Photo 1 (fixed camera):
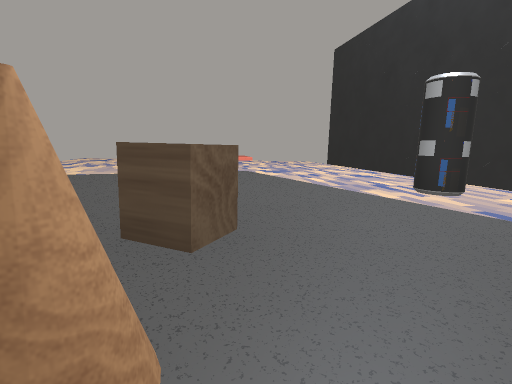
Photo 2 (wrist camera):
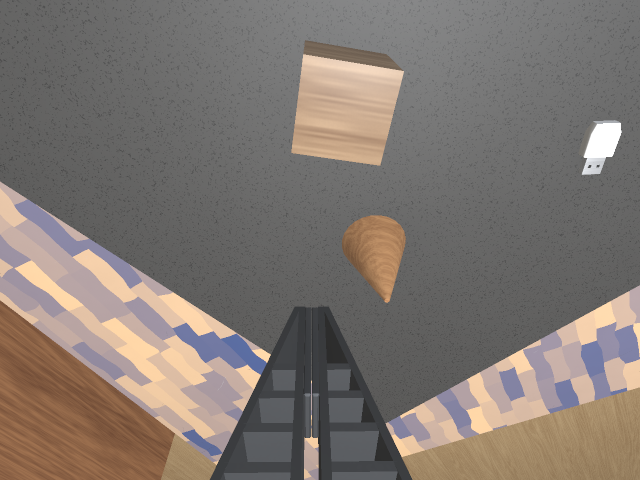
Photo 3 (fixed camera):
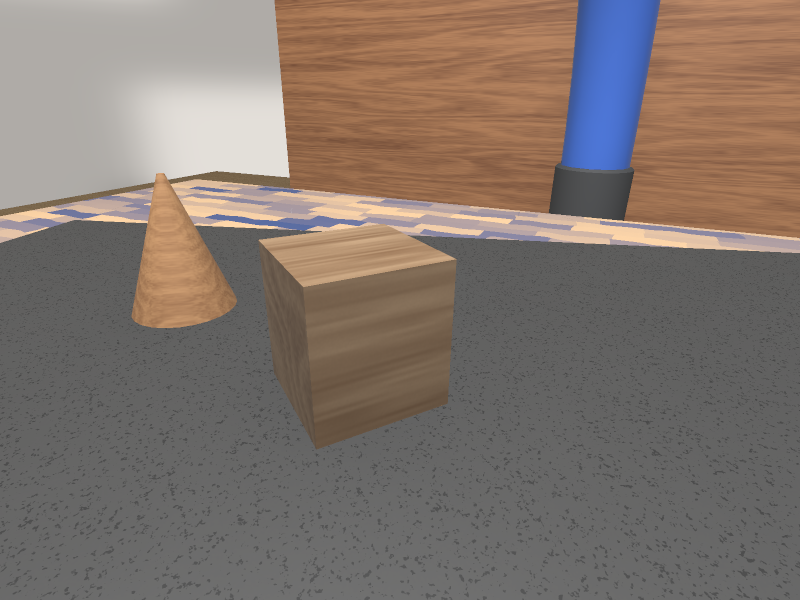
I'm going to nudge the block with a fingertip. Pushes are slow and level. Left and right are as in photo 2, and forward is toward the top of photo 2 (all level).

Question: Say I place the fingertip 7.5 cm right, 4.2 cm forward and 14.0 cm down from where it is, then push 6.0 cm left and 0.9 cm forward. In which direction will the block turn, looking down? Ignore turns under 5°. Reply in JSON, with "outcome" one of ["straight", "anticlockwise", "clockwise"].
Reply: {"outcome": "anticlockwise"}
